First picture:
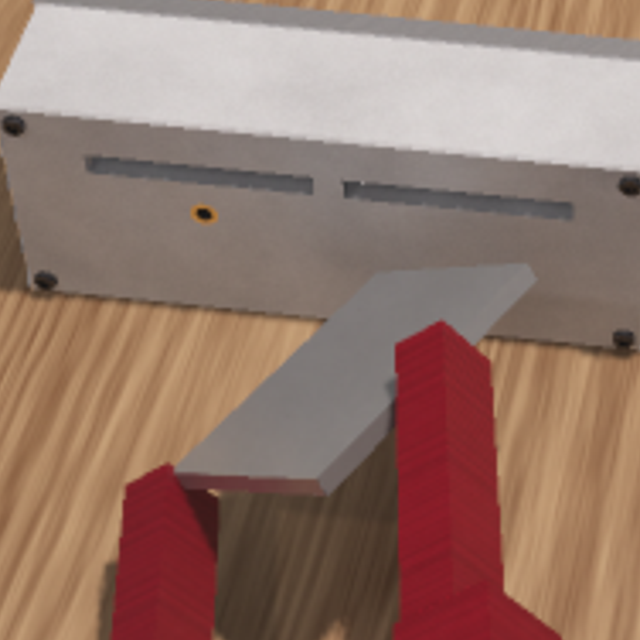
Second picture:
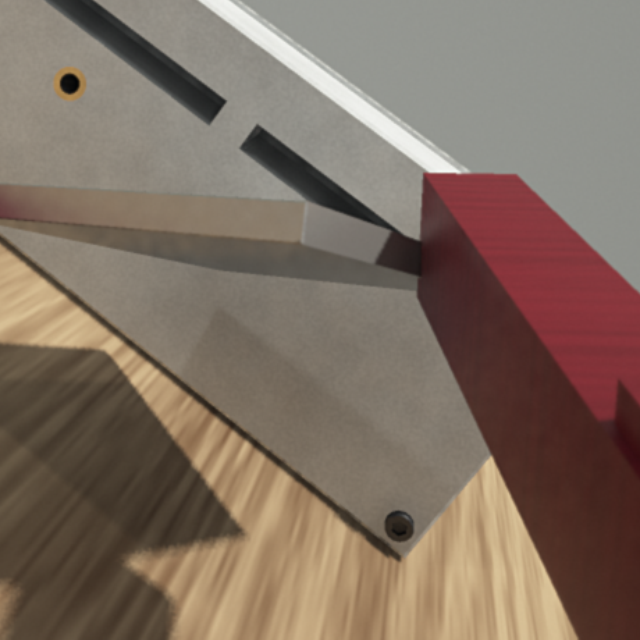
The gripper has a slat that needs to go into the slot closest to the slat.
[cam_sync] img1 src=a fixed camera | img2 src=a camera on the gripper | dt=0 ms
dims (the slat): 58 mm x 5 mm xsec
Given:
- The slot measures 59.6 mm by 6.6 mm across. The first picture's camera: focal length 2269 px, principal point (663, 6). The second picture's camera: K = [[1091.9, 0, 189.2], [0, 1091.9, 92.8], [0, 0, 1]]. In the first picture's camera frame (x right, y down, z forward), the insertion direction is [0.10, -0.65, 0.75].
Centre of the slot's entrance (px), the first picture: (458, 200)
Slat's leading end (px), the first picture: (455, 275)
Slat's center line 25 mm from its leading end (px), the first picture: (392, 337)
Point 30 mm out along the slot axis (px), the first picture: (438, 288)
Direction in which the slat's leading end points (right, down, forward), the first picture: [0.55, -0.53, 0.65]
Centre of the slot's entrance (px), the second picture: (362, 223)
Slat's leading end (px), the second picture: (353, 271)
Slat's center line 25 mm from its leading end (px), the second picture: (293, 255)
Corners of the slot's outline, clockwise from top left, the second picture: (257, 123), (491, 300), (471, 325), (238, 148)
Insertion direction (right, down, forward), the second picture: [0.19, -0.06, 0.98]
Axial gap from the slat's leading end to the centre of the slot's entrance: 20.8 mm
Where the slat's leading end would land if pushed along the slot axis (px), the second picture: (358, 249)
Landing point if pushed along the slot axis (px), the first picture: (468, 215)

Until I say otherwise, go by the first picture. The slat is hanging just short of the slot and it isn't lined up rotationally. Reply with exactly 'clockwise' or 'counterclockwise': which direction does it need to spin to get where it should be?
clockwise

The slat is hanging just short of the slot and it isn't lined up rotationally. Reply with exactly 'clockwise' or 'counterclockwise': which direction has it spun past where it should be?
counterclockwise

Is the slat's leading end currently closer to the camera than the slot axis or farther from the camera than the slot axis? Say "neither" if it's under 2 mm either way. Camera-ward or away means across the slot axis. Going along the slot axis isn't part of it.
Farther

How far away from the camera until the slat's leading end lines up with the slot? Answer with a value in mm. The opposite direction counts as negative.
-4.4

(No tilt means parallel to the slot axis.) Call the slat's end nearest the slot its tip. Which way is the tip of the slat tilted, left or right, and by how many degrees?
Right, 28 degrees

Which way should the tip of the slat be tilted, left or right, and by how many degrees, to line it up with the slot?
Left, 28 degrees
